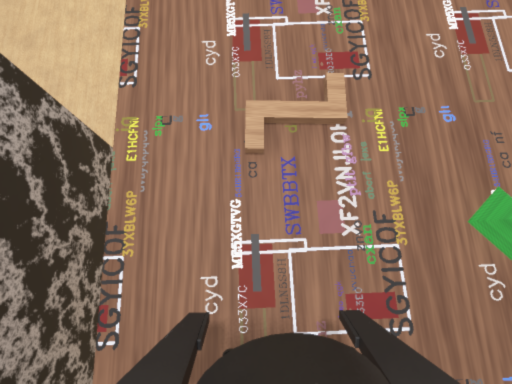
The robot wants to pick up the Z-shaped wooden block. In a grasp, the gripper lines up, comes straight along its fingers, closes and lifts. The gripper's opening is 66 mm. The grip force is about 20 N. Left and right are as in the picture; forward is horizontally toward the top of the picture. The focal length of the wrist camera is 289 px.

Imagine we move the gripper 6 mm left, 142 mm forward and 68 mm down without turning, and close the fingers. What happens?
It's held firmly, and lifts cleanly.

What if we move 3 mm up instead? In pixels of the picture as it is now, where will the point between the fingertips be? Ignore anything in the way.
(275, 316)

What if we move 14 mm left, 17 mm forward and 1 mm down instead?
(246, 281)
